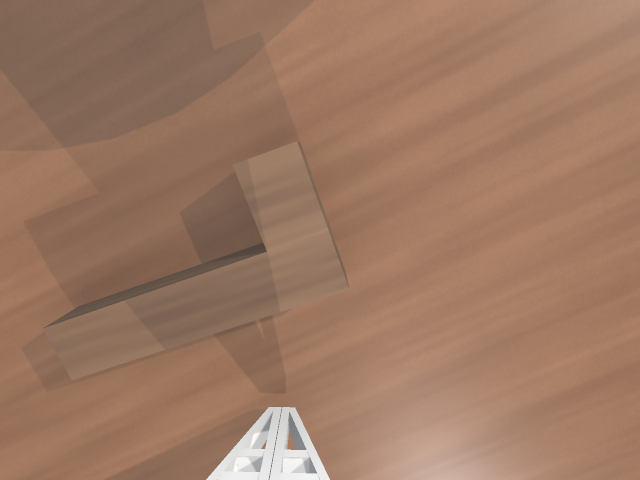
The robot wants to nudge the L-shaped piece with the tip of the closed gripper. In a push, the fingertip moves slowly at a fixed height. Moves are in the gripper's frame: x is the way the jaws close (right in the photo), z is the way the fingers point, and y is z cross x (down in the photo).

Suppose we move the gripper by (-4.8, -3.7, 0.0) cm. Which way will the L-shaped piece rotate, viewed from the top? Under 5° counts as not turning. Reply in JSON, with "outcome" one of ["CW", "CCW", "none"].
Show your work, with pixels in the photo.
The push goes from (282, 415) to (97, 289).
In the photo, it goes mostly left.
The center of mass is at (219, 277). Projected to the push's height, it's at (222, 273).
The push's line passes below the center of mass.
Pushing left, below the center of mass, turns it clockwise.
Answer: {"outcome": "CW"}
